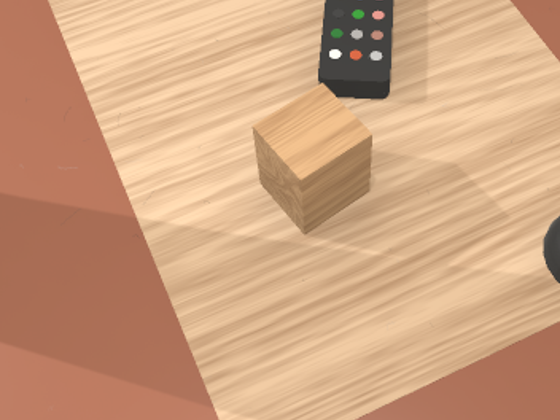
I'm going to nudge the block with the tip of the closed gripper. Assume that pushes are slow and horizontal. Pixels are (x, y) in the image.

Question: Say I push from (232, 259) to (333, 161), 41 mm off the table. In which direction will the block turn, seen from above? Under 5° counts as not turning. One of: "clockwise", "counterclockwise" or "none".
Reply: counterclockwise
